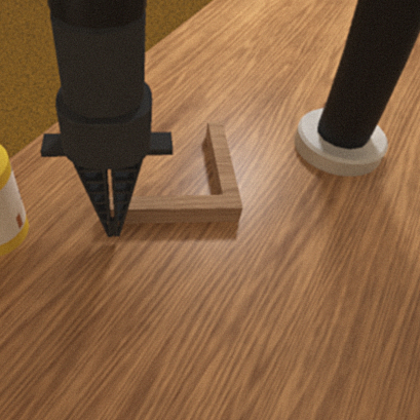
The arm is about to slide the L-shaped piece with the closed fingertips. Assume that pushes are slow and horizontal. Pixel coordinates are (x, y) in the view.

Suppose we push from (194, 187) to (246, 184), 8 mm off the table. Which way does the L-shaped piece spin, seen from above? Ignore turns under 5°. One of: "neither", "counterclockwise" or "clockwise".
neither

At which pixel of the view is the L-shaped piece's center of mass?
(195, 186)

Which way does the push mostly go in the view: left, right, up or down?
right
